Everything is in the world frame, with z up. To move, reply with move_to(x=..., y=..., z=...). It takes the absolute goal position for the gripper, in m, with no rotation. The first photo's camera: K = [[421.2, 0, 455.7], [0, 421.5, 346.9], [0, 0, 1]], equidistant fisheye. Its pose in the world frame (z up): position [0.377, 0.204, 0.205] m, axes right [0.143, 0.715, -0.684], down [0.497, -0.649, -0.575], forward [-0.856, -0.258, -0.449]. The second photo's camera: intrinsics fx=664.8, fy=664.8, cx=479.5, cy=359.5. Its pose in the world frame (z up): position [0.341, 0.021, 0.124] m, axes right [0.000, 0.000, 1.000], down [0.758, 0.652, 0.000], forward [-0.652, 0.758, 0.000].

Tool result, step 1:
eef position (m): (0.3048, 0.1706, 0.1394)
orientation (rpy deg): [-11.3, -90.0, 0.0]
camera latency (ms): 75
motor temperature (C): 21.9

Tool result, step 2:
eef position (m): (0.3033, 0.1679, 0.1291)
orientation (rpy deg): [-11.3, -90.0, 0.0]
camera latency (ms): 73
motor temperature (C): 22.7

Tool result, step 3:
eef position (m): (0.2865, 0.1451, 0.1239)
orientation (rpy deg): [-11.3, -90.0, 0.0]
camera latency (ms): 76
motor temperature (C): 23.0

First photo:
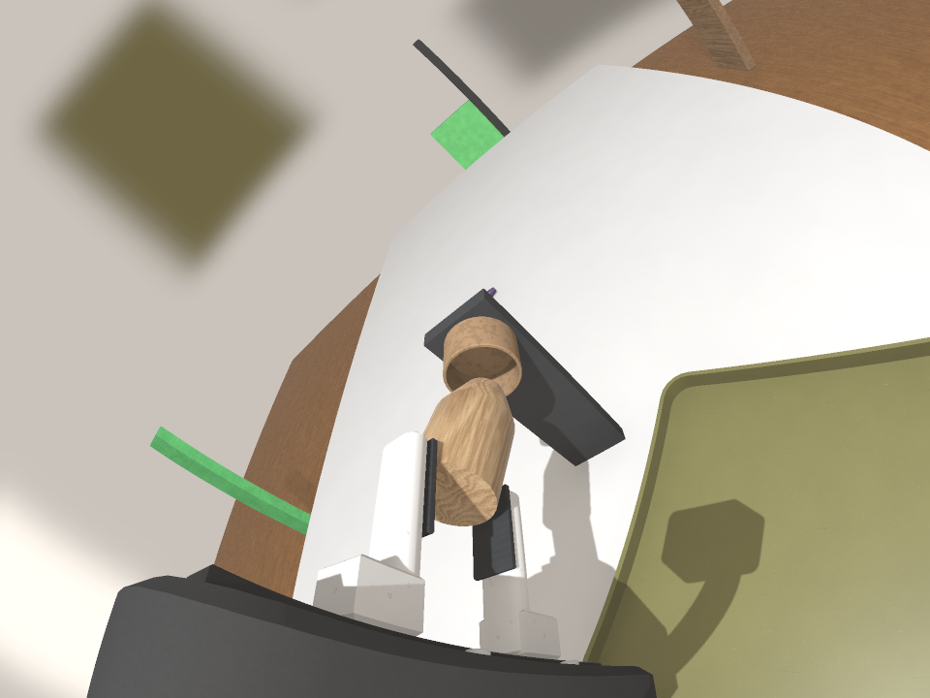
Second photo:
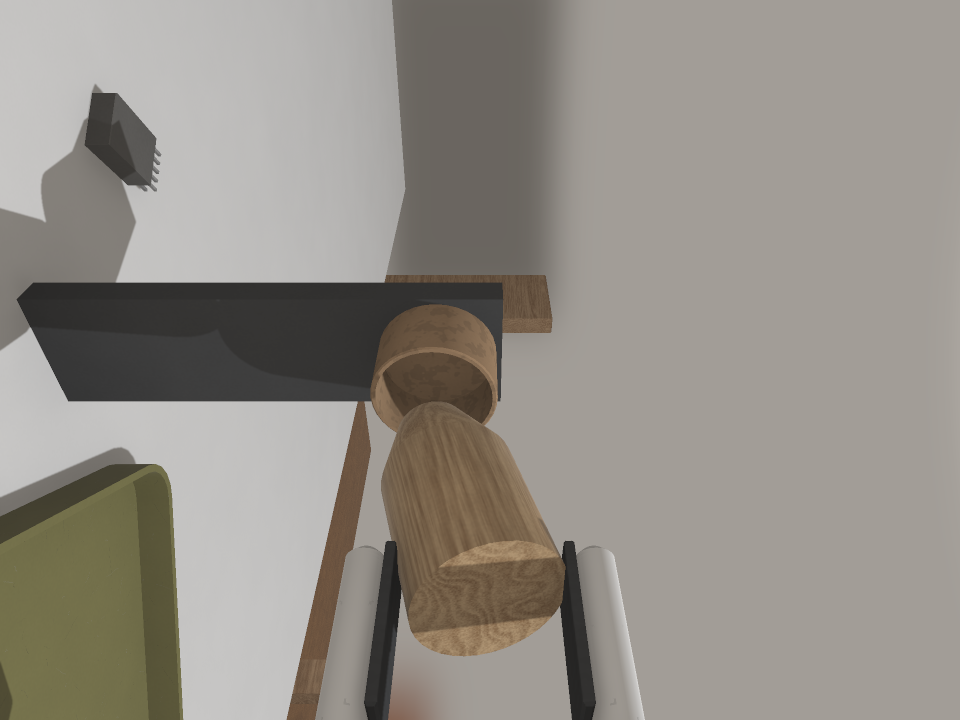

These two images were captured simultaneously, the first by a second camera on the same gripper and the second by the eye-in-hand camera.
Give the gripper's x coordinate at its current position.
0.2865 m
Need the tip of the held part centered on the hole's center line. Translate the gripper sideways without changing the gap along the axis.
move_to(x=0.2865, y=0.1451, z=0.1238)
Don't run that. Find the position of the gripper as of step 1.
(0.3048, 0.1706, 0.1394)
